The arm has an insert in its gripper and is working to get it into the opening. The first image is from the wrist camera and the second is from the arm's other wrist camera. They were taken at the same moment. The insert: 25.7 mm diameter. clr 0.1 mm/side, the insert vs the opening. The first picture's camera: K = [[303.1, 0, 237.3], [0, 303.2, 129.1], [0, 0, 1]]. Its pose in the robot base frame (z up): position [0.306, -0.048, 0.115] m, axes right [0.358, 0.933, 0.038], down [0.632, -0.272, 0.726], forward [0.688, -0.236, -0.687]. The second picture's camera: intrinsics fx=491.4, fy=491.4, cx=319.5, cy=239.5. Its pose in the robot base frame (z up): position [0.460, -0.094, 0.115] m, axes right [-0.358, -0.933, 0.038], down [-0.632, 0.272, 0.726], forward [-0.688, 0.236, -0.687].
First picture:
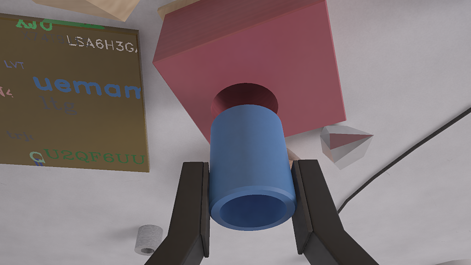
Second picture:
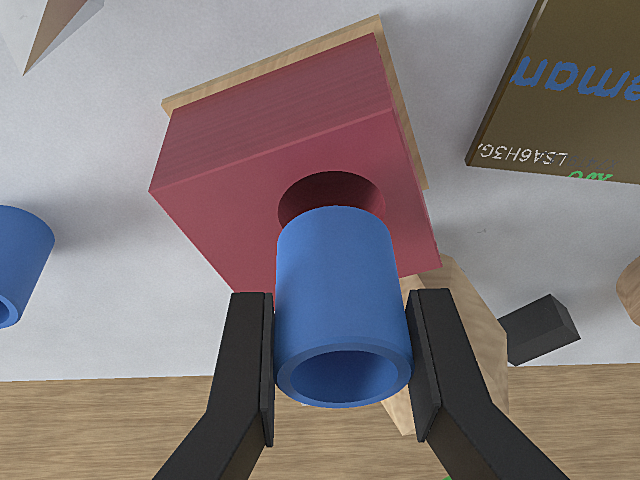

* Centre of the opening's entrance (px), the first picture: (244, 109)
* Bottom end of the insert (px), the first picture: (246, 131)
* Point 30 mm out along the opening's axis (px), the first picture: (249, 174)
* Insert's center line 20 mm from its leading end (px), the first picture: (250, 177)
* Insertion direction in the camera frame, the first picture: [-0.04, -0.73, 0.69]
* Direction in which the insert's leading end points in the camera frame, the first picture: [-0.04, -0.73, 0.68]
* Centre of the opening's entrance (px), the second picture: (331, 213)
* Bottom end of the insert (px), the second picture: (334, 247)
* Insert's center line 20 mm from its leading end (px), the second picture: (339, 322)
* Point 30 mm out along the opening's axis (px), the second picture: (339, 317)
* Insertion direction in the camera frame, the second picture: [-0.04, -0.73, 0.69]
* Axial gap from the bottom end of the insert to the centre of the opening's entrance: 11.3 mm
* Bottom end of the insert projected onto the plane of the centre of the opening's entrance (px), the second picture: (331, 213)
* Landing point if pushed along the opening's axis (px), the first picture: (244, 109)
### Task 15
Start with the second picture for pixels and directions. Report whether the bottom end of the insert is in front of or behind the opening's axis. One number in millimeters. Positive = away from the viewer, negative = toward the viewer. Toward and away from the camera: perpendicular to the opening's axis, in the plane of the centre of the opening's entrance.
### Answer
0.0
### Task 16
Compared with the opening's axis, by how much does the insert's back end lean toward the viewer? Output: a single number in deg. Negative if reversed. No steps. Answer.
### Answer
0
